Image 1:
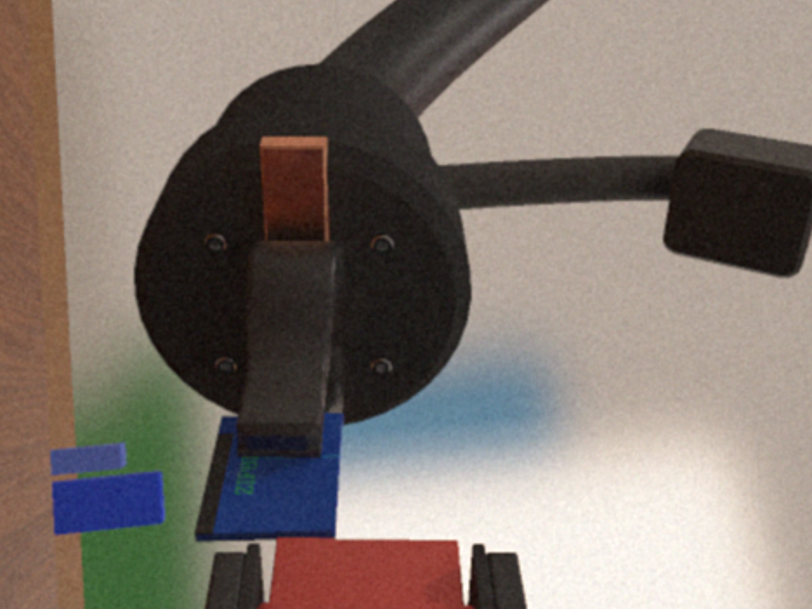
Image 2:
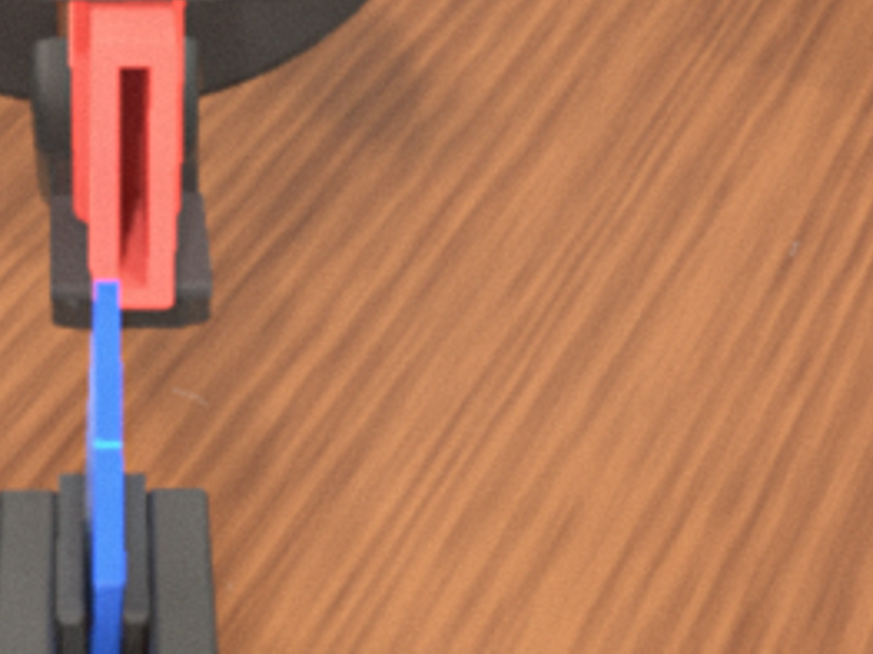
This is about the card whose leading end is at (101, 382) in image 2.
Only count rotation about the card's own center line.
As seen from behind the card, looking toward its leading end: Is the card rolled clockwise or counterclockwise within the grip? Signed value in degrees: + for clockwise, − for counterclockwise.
3
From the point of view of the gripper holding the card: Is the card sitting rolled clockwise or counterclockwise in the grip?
Clockwise
